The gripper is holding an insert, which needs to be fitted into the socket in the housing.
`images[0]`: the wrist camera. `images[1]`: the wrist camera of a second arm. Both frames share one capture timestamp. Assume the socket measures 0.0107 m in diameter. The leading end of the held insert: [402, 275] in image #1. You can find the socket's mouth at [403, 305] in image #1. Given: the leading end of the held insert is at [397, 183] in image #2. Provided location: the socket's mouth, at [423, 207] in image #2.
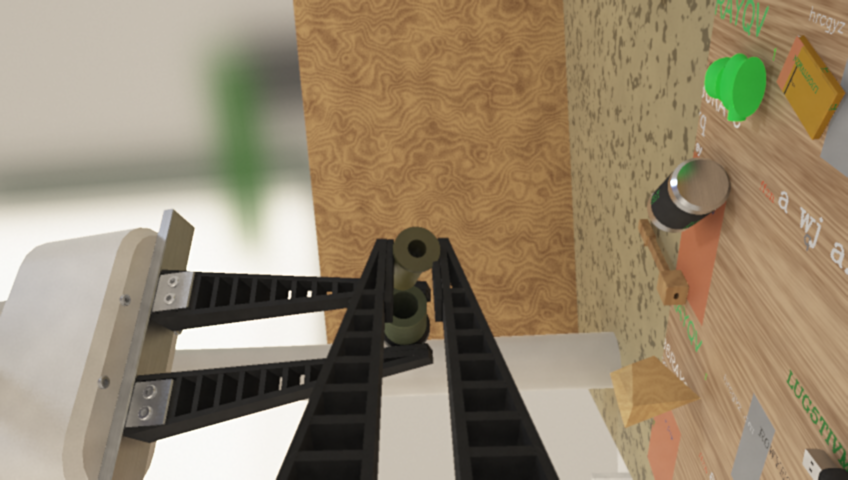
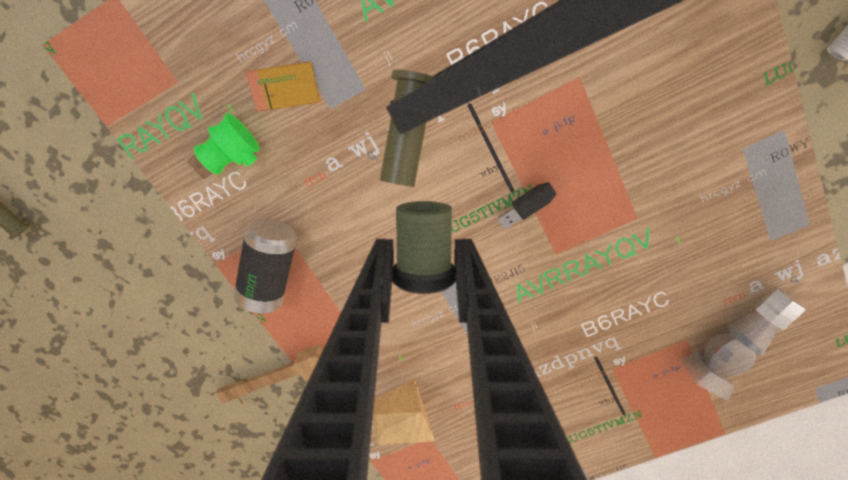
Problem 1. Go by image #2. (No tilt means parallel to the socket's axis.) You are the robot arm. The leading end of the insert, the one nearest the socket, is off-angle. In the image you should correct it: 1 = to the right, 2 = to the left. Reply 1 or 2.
1
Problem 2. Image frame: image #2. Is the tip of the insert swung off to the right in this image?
No.
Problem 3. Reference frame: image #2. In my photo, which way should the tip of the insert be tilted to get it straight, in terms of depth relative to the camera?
Away from the camera
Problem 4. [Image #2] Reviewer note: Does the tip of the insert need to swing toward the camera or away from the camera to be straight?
The tip needs to swing 9° away from the camera.
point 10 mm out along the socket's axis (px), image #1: [403, 293]
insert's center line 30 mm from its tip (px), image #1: [416, 249]
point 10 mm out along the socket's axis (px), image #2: [423, 174]
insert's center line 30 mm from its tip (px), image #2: [416, 79]
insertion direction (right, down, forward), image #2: [0.00, 0.95, 0.31]
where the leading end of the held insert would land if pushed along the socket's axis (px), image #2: [397, 208]
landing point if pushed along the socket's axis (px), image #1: [402, 284]
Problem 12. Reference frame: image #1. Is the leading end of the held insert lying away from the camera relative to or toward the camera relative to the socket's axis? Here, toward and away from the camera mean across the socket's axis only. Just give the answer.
away
